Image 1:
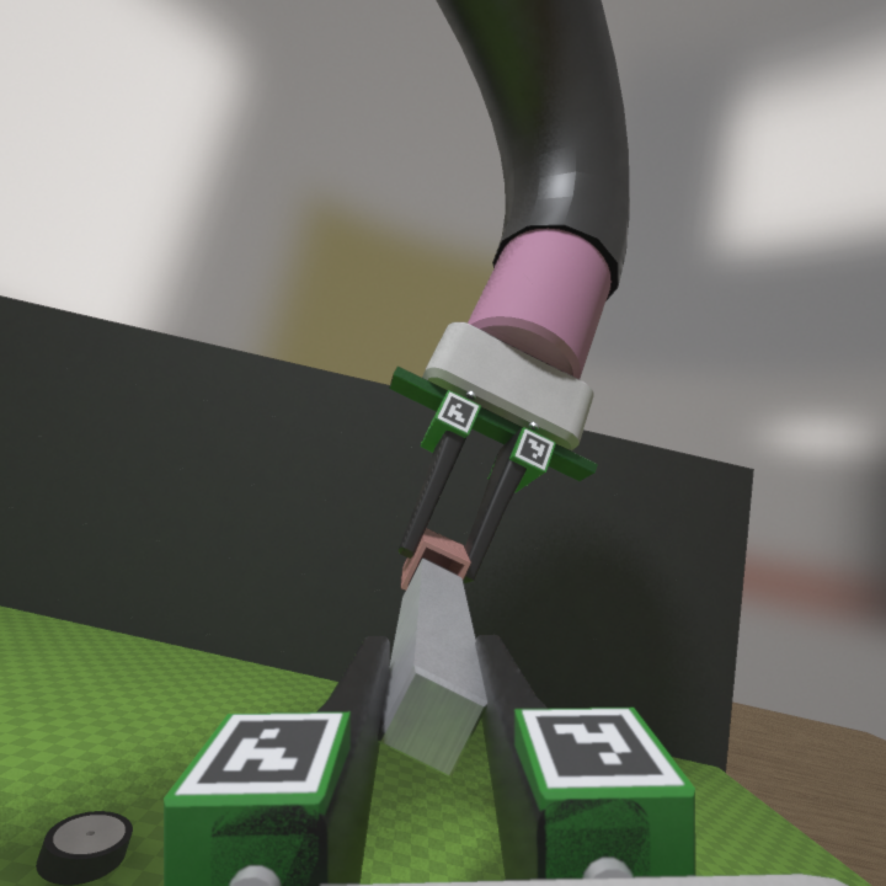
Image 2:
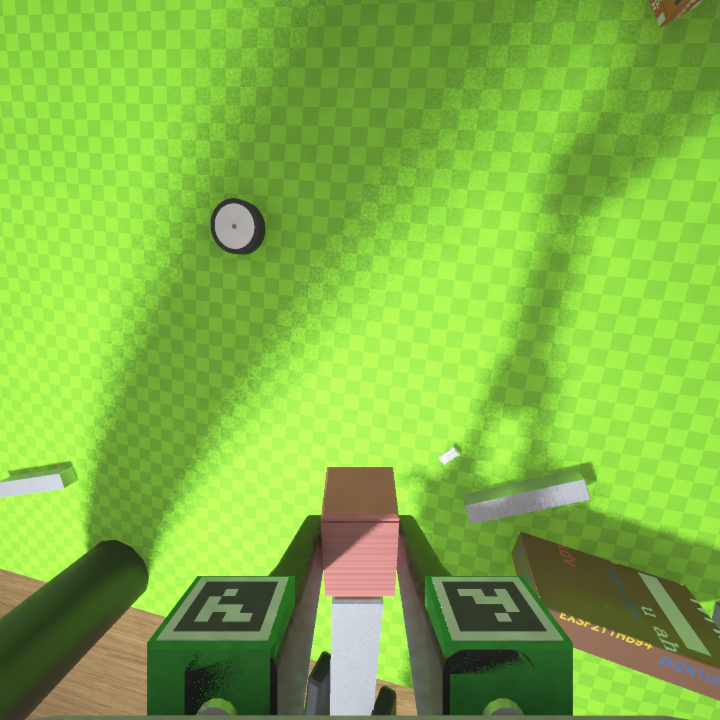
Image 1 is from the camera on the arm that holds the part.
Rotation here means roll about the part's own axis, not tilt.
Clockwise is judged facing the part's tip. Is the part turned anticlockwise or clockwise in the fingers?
anticlockwise
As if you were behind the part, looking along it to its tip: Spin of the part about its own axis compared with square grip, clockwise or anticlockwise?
clockwise
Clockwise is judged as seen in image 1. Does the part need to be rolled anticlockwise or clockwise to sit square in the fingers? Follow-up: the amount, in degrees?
27.1° anticlockwise
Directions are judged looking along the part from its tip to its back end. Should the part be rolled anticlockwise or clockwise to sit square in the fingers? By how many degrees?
27.1° clockwise
